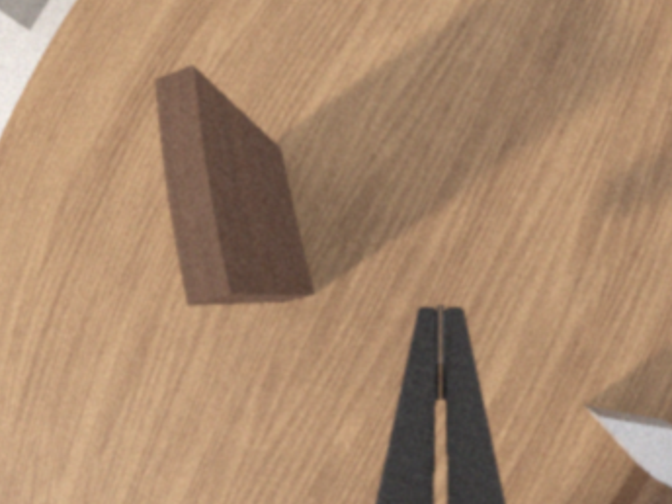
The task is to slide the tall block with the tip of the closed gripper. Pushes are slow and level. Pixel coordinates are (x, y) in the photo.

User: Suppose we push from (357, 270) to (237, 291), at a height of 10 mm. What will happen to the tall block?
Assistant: It slides, and turns clockwise by about 50° (seen from above).
